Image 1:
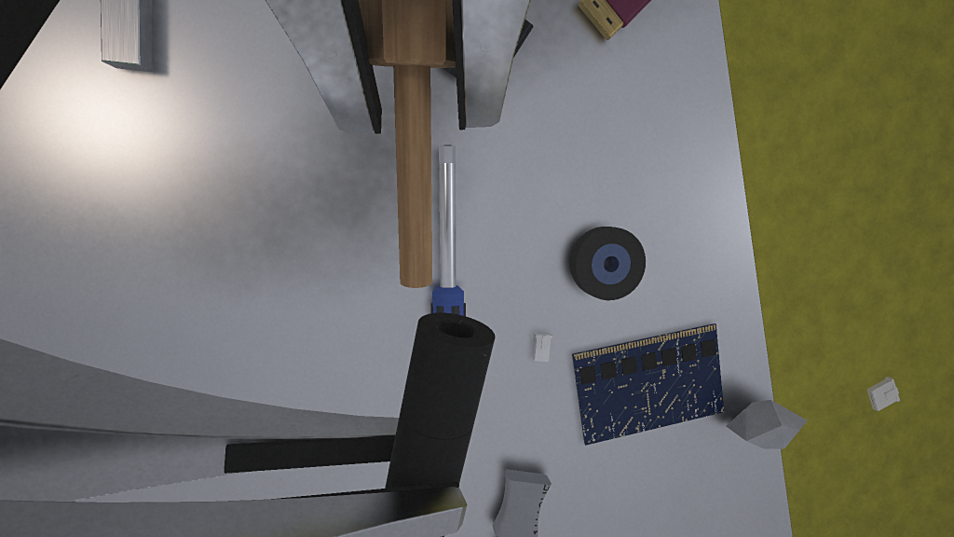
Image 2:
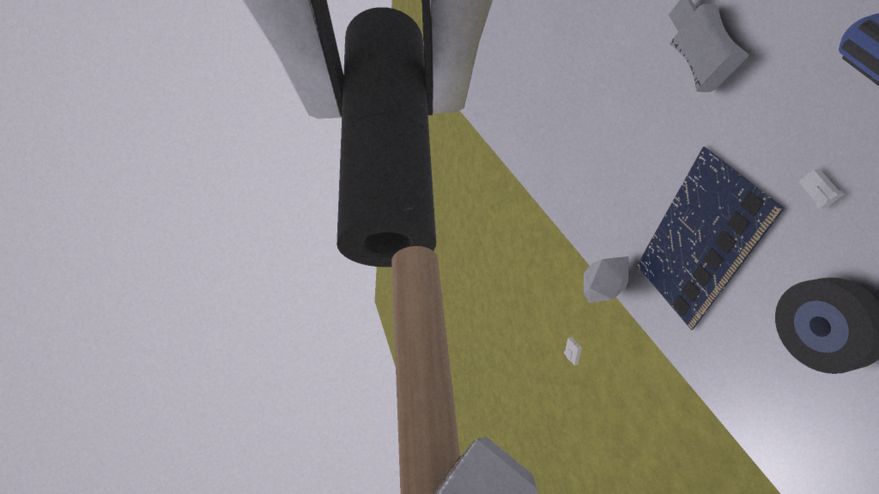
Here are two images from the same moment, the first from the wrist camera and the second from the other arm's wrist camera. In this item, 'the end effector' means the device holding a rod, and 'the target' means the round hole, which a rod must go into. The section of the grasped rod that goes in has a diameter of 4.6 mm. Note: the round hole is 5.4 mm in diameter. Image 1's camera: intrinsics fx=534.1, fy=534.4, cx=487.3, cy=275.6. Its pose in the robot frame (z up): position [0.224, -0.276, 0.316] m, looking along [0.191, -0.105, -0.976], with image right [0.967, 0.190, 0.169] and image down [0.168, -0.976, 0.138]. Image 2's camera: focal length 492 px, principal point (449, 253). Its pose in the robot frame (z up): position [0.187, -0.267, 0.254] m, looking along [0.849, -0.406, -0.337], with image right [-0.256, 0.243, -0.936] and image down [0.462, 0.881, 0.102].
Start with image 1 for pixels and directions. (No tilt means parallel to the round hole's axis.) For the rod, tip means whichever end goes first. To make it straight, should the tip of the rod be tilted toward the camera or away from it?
The tip should be tilted 2.3° toward the camera.

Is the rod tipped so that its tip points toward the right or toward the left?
Its tip points toward the right.

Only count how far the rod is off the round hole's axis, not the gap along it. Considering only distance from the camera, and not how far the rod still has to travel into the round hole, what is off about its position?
It is too far from the camera

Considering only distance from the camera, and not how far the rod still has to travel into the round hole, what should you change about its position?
Move it closer to the camera

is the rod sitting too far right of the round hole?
no
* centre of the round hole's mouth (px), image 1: (456, 328)
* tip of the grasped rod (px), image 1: (416, 282)
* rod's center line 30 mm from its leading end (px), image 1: (411, 52)
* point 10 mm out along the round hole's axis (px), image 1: (471, 263)
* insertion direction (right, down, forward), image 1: [-0.22, 0.94, 0.28]
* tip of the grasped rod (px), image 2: (414, 261)
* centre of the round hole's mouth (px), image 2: (387, 245)
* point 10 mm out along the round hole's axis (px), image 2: (388, 328)
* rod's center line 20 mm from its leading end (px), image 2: (431, 474)
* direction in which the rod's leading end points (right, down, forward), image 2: [-0.10, -0.78, 0.62]
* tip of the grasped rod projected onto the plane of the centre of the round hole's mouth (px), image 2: (412, 214)
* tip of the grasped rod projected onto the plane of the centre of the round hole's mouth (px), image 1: (409, 316)
